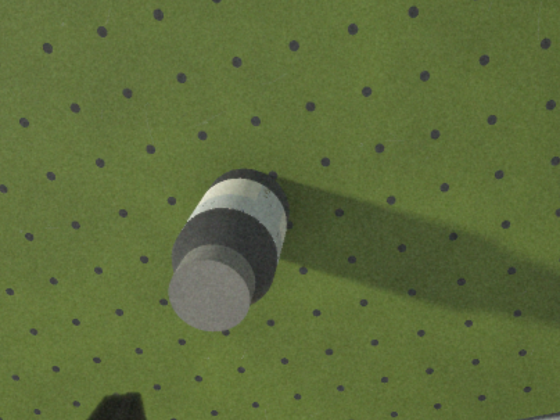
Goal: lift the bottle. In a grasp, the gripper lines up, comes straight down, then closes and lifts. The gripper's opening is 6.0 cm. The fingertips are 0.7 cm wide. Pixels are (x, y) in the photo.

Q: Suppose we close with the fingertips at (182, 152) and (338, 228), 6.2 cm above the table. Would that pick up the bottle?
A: No.
